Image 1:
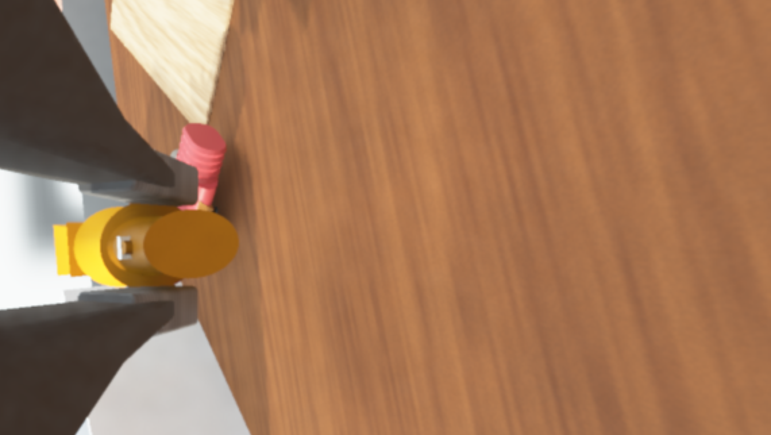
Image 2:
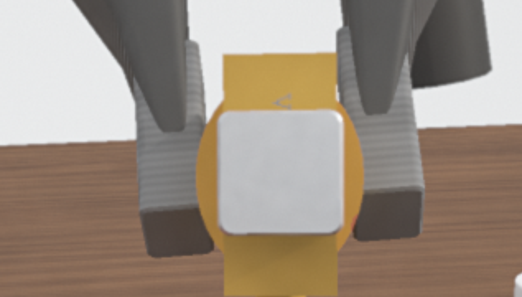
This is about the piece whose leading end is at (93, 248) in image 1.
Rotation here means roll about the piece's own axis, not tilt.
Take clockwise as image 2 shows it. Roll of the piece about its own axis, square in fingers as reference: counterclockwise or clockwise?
Clockwise
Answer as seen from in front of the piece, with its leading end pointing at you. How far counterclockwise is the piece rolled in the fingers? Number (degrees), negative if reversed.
-4
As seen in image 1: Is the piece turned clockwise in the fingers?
No
